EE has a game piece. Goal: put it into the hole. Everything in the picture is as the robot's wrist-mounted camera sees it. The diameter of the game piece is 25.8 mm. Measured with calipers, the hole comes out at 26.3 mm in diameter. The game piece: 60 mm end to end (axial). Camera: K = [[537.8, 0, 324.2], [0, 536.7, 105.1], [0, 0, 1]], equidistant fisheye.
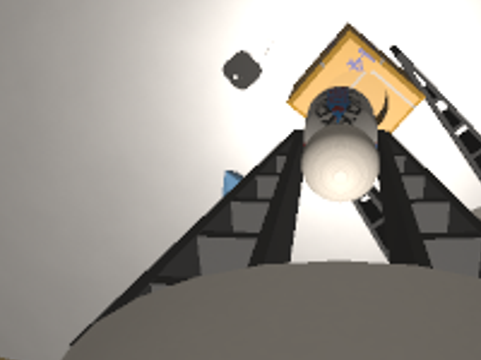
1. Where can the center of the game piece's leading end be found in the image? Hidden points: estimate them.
(340, 119)
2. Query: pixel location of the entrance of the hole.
(355, 103)
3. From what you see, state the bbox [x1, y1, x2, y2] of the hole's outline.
[322, 70, 388, 134]
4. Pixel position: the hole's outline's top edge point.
(356, 70)
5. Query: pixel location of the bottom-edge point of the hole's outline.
(355, 134)
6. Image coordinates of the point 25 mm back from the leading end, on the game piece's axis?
(340, 138)
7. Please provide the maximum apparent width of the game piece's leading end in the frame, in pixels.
65
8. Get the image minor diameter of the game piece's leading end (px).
62
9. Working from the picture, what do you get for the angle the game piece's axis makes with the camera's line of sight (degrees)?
15
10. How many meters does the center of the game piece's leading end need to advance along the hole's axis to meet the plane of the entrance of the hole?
Can't tell exactly when looking along the axis: probably 0.000 to 0.014 m. A side view would settle it.
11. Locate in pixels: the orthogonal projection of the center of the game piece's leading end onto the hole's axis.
(356, 109)
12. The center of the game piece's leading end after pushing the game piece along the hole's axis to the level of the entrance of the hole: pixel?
(340, 112)
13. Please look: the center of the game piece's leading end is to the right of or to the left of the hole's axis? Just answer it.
left
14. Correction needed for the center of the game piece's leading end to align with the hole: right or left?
right
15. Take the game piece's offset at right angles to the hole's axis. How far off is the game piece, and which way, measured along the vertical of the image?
4 mm toward the bottom
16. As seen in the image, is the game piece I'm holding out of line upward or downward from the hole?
downward
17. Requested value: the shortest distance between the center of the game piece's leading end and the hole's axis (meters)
0.007
